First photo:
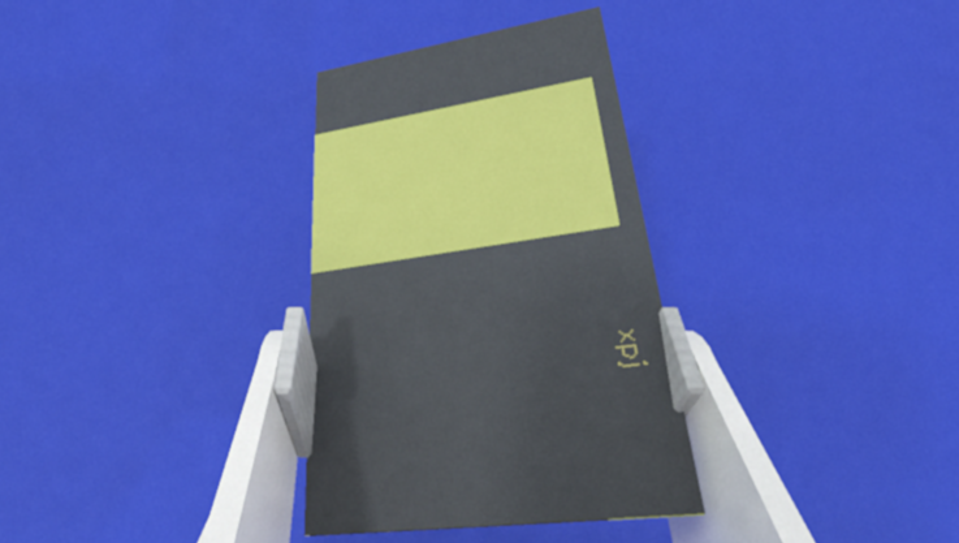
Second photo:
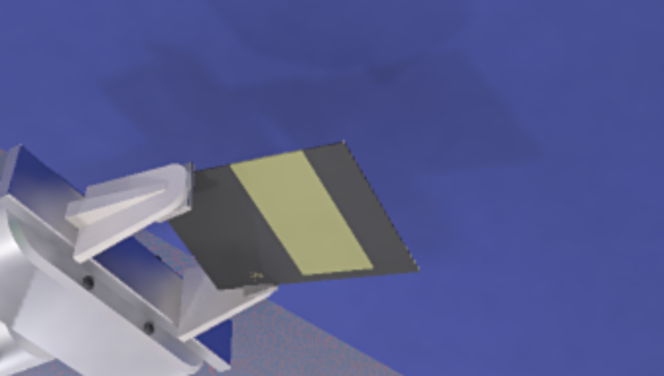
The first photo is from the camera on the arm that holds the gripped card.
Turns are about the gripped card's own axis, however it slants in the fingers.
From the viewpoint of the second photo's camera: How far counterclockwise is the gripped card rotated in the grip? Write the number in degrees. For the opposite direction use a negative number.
-15
